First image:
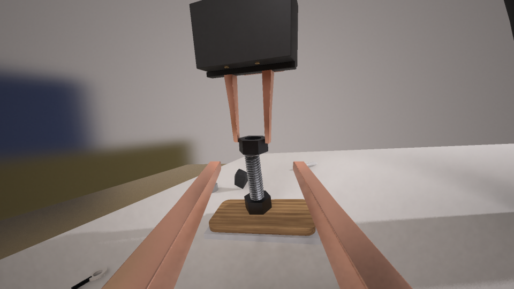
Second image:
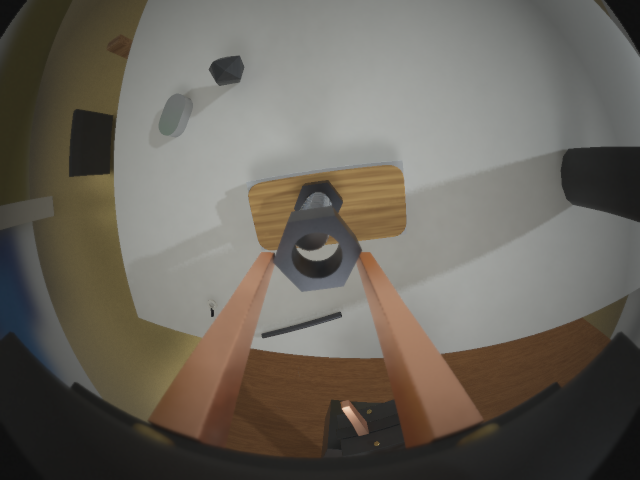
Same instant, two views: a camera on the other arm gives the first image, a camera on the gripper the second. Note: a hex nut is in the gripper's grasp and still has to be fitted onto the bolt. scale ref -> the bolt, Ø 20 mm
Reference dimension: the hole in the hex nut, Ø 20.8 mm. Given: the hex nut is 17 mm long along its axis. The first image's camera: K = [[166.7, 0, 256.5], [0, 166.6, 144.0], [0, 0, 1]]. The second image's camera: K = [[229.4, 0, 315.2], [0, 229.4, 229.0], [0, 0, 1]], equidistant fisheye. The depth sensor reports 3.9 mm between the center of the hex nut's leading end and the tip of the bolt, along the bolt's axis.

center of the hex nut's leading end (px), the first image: (253, 151)
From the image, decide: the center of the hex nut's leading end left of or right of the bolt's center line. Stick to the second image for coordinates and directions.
right
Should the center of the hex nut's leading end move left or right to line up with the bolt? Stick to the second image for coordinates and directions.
left
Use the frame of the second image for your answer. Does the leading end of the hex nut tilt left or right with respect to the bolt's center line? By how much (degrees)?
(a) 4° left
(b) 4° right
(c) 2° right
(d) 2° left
a
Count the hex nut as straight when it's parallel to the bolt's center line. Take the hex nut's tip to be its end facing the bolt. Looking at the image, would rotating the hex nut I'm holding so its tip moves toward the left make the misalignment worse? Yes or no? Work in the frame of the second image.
Yes
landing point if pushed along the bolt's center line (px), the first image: (253, 154)
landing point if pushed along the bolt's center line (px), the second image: (317, 238)
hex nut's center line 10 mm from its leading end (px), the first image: (253, 143)
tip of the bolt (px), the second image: (309, 233)
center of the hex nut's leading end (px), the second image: (316, 241)
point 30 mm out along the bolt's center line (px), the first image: (248, 130)
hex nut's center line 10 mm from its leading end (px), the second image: (317, 249)
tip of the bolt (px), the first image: (251, 153)
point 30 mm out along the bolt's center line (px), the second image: (300, 261)
